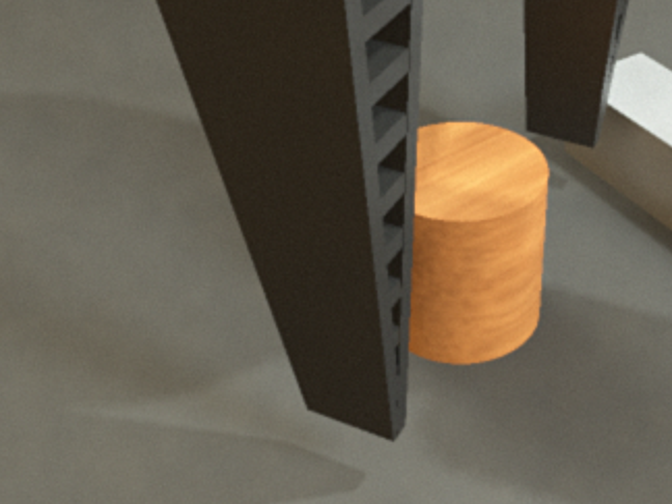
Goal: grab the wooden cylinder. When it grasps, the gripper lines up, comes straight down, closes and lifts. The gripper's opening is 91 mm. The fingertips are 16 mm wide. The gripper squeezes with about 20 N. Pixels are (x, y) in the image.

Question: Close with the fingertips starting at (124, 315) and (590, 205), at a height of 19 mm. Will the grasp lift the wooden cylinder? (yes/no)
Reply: yes
